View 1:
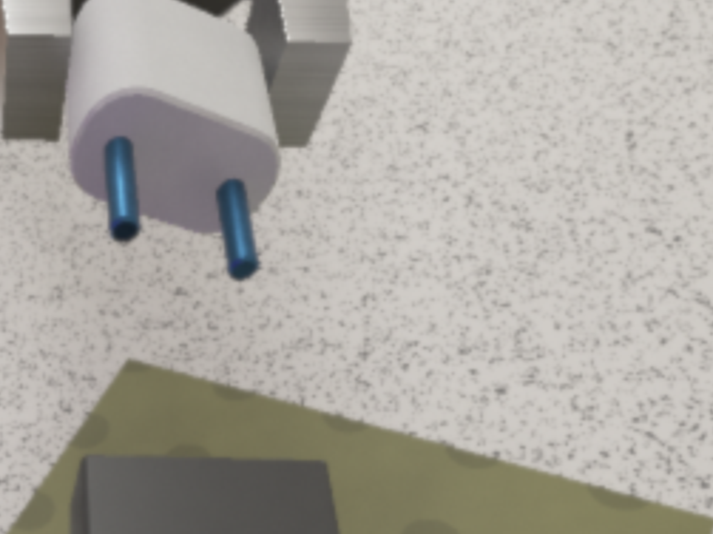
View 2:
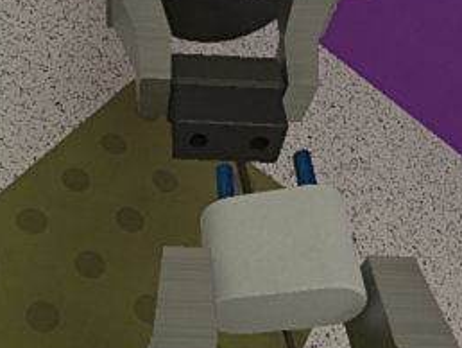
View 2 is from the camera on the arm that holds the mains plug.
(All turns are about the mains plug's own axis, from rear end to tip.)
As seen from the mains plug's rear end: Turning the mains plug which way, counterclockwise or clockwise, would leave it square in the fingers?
Clockwise

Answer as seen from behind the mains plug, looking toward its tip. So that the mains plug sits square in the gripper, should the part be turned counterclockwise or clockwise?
Clockwise

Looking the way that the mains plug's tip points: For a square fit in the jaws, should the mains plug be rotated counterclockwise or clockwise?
Clockwise

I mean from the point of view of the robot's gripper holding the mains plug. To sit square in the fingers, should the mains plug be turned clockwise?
Yes

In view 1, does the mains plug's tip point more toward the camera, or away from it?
Toward
